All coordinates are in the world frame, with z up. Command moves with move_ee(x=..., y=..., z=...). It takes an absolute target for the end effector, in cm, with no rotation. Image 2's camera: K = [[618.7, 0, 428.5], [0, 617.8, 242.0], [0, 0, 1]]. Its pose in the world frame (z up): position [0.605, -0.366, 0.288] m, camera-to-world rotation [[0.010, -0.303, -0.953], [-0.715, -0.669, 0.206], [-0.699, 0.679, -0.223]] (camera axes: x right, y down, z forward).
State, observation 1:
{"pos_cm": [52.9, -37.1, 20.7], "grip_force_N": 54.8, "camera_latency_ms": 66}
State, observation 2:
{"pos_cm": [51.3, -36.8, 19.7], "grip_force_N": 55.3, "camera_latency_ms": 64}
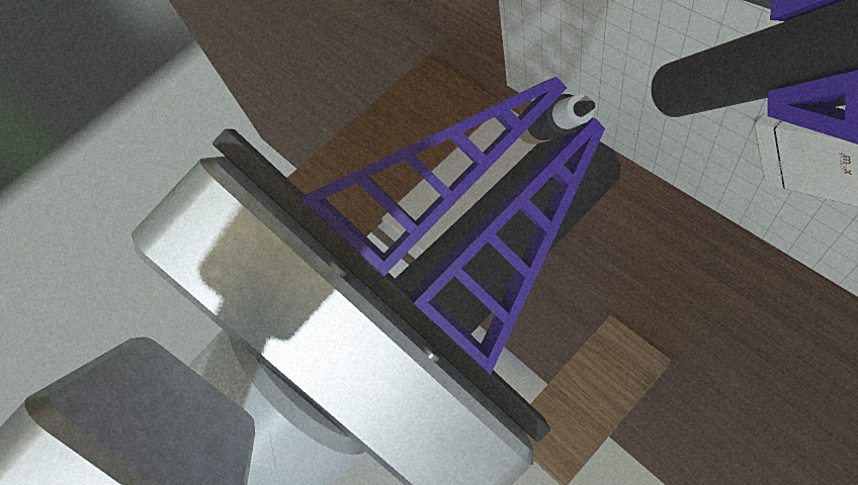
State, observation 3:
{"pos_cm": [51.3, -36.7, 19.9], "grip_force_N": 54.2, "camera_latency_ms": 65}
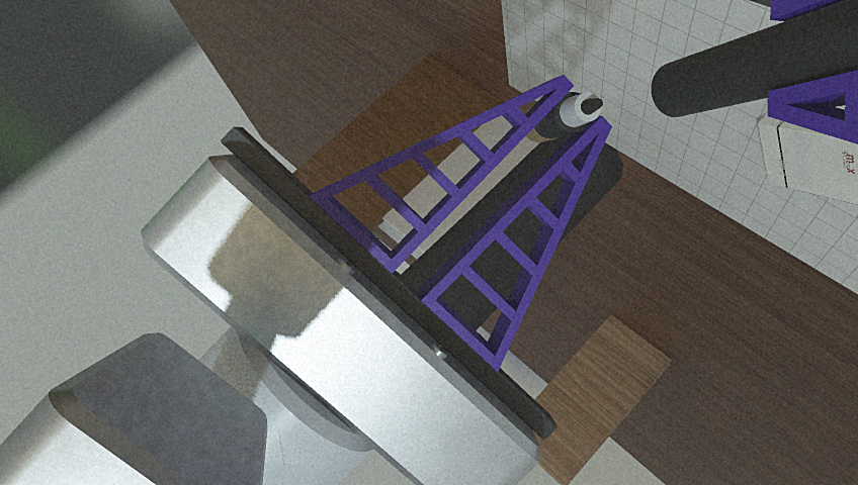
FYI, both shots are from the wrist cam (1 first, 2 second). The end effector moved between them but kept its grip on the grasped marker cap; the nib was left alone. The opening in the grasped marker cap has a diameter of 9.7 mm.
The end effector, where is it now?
[51.3, -36.7, 19.9]

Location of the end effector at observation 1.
[52.9, -37.1, 20.7]

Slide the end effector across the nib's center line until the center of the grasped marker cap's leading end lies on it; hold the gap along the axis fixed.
move_ee(x=51.4, y=-36.2, z=20.5)
